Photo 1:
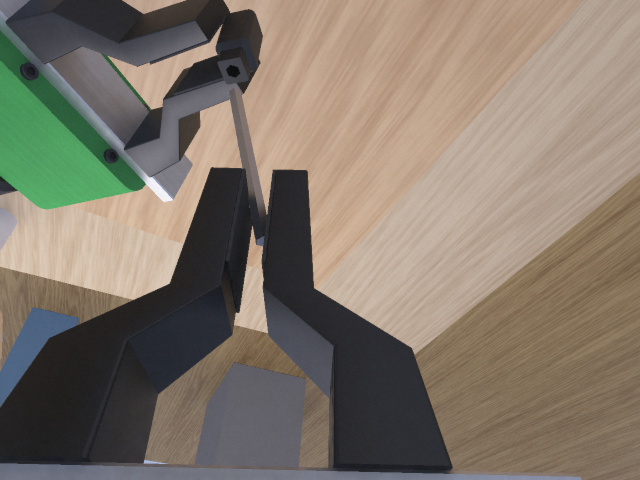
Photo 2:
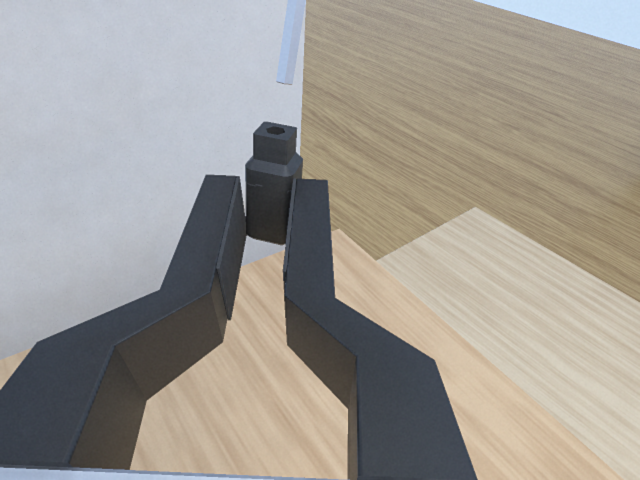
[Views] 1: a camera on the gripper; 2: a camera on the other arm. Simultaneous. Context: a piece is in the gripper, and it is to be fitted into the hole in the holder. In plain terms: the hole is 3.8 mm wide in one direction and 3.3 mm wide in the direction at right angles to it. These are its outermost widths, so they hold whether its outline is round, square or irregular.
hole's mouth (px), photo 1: (233, 71)
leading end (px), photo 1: (234, 93)
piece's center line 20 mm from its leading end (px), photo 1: (244, 144)
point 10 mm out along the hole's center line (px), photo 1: (227, 94)
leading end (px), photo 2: (284, 83)
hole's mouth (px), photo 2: (275, 130)
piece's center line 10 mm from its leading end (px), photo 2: (293, 23)
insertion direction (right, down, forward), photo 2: [-0.09, 0.80, 0.59]
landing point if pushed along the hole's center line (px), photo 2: (282, 128)
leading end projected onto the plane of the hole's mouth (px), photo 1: (239, 73)
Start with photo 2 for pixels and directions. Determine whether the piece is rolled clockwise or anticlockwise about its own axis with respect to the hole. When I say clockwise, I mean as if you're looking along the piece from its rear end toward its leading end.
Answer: clockwise
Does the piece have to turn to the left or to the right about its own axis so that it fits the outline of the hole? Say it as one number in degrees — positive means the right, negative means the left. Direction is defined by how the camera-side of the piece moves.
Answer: 14
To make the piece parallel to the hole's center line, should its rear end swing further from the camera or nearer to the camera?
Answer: nearer
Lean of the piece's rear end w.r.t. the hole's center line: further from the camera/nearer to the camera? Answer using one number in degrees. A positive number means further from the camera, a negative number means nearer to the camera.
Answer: 12
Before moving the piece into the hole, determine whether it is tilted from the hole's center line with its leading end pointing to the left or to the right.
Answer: left
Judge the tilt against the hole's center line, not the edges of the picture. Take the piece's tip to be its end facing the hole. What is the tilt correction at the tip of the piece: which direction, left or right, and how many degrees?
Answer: Right, 7°
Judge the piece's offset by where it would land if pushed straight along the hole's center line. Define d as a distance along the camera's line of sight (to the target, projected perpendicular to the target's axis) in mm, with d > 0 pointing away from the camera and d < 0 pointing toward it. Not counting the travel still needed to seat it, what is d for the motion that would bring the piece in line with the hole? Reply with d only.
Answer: -1.0
